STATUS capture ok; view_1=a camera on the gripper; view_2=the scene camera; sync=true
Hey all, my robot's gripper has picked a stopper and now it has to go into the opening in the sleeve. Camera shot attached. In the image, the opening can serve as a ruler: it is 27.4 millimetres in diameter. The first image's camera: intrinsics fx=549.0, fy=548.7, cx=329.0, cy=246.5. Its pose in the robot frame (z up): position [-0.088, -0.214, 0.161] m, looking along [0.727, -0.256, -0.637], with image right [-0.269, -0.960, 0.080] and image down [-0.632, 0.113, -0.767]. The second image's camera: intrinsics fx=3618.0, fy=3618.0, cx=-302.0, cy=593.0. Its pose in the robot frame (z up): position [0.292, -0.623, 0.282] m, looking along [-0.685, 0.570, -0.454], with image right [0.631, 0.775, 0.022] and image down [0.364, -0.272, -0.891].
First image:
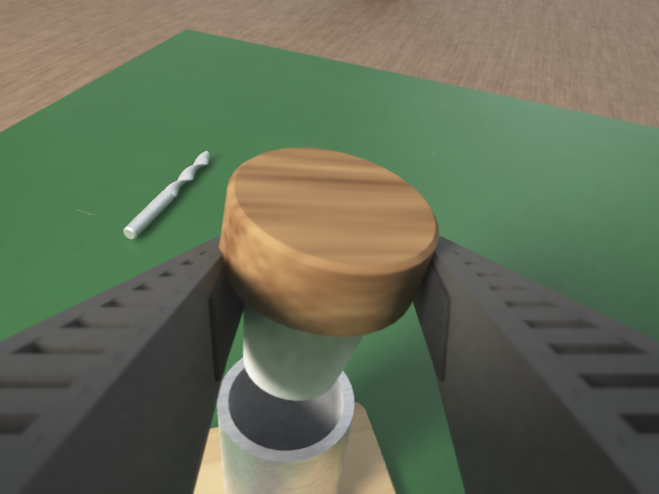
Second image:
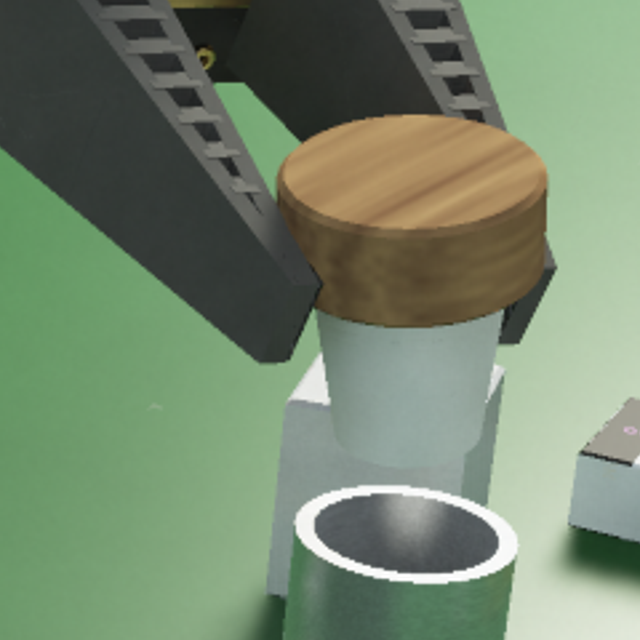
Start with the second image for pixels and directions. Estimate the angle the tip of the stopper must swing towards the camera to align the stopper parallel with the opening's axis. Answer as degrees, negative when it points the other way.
7

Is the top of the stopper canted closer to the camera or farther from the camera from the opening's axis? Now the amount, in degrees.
Closer, 7°

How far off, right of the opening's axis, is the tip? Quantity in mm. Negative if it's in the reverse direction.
-1.6

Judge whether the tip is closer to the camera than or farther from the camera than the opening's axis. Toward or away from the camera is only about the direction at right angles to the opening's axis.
Farther

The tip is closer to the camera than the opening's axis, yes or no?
No

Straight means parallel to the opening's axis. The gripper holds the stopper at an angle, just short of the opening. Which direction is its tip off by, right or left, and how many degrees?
Right, 5 degrees

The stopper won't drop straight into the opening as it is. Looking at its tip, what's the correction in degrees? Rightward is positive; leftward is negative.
-5°
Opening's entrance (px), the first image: (286, 397)
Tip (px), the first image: (292, 359)
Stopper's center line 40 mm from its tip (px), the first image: (334, 209)
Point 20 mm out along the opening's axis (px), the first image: (289, 342)
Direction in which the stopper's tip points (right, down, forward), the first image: [-0.22, 0.78, 0.59]
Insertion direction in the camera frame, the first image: [-0.08, 0.77, 0.64]
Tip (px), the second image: (407, 430)
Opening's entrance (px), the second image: (406, 533)
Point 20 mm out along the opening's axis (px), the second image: (421, 409)
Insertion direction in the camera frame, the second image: [-0.02, 0.89, 0.45]
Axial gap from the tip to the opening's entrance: 16.2 mm
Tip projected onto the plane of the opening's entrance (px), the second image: (395, 529)
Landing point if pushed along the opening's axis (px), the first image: (289, 403)
